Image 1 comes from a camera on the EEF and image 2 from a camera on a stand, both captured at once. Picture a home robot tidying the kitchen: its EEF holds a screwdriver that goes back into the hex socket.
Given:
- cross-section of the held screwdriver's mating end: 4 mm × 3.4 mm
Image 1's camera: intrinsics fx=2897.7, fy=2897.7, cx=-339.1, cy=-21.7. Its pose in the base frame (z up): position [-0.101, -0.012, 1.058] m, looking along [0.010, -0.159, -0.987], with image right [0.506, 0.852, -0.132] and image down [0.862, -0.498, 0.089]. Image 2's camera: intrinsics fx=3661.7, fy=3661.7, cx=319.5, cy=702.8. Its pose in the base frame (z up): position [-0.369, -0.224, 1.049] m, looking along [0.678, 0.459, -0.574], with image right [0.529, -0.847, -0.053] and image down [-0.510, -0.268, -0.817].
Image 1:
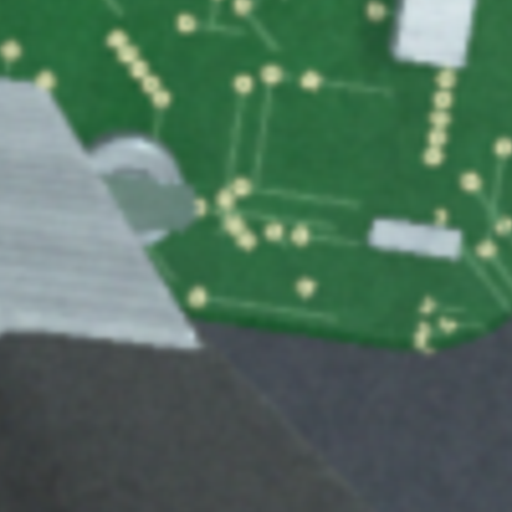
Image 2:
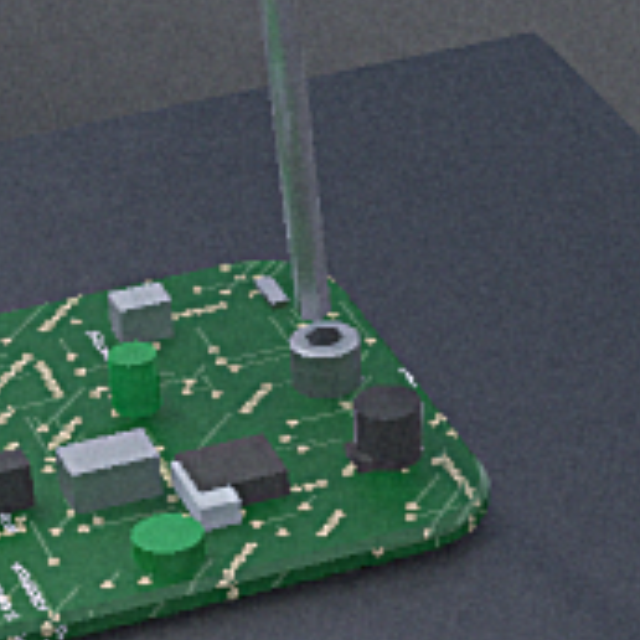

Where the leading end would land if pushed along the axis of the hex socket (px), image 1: x=173, y=202
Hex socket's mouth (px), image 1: x=128, y=194
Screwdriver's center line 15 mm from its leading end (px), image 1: x=125, y=203
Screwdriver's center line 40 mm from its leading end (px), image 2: x=283, y=48
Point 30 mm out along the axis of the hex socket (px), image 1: x=141, y=272
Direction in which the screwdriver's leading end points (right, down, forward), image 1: [0.38, 0.08, 0.92]
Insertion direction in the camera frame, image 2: [0.05, 0.82, 0.57]
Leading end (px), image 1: x=174, y=205
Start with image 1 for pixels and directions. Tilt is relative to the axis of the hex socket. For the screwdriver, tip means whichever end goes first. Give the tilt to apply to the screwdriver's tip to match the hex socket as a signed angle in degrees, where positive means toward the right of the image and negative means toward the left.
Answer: -15°
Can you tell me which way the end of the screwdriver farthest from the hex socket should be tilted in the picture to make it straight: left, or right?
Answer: Right
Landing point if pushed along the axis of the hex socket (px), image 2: x=314, y=323
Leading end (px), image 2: x=313, y=311
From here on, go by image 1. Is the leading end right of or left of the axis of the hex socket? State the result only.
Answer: Right
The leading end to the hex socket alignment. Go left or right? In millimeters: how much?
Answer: Left, 3 mm
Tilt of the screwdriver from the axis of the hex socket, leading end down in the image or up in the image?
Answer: Down
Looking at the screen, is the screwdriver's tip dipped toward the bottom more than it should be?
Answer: Yes
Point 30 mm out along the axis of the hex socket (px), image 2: x=309, y=93
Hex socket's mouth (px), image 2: x=324, y=336
